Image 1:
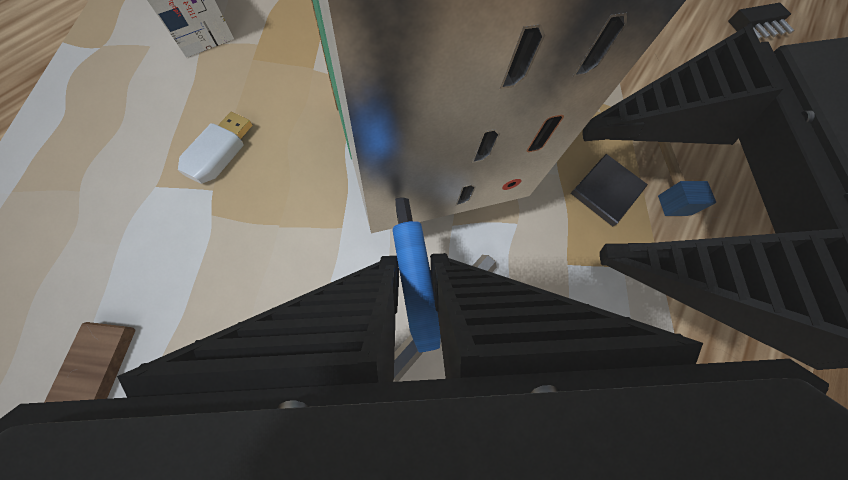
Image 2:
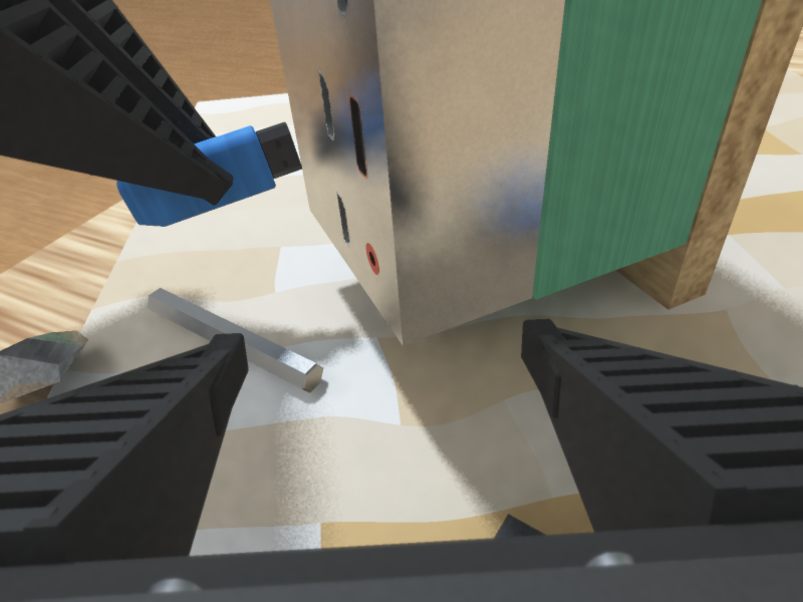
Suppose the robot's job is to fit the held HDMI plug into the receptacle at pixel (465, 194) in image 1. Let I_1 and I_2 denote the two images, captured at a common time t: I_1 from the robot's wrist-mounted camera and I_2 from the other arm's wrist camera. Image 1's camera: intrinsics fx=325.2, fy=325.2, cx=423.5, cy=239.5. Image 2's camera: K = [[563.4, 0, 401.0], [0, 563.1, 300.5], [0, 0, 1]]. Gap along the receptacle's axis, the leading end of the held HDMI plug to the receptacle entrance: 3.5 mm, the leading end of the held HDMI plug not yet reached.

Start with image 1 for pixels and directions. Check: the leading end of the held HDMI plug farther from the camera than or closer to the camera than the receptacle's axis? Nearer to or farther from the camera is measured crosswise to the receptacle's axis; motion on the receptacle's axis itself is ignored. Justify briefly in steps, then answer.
Image 1: leading end at (402, 204), receptacle at (465, 194)
Image 2: leading end at (294, 146), receptacle at (344, 221)
Let g be the gap along the axis, d the offset away from image 1's camera, and s the offset to the right in image 1
s ≈ -23.4 mm
In image 1 it looks -5.1 mm out along the axis: 0.92 g + 0.4 d + 0.04 s = -5.1
In image 2 it looks -24.4 mm across the axis (down is positive): 0.96 d + 0.29 s = -24.4
Solving: g = 3.5 mm, d = -18.3 mm
=> closer
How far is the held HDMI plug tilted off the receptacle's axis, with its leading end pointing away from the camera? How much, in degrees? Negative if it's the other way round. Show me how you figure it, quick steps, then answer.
Leading end at (402, 204)
30 mm back along its center line: (417, 290)
If it were straight, that would be at (426, 286)
The difference has a component of 2.3 px farther from the camera
At about 0.7 px/mm, that's 2.3 / 0.7 = 3.3 mm
Its rear end leans asin(3.3 / 30) = 6° that way, so its leading end points closer to the camera
=> -6
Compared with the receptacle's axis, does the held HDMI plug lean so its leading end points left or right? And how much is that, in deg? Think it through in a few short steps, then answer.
Leading end at (402, 204)
30 mm back along its center line: (417, 290)
If it were straight, that would be at (426, 286)
The difference has a component of 10.9 px left
At about 3.09 px/mm, that's 10.9 / 3.09 = 3.5 mm
Its rear end leans asin(3.5 / 30) = 7° that way, so its leading end points right
=> 7° right
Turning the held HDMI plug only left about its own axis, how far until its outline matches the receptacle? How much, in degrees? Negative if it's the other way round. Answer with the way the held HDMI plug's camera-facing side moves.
-3
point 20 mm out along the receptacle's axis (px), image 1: (483, 240)
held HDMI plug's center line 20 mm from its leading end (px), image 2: (228, 169)
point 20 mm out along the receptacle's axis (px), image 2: (271, 242)
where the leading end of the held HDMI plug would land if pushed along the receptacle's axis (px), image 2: (306, 143)
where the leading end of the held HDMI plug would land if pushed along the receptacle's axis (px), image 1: (399, 195)
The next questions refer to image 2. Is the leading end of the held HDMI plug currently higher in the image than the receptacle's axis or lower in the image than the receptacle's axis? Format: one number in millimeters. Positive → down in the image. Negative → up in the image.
-23.0
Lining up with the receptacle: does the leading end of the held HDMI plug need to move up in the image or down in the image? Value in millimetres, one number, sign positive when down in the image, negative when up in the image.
23.0
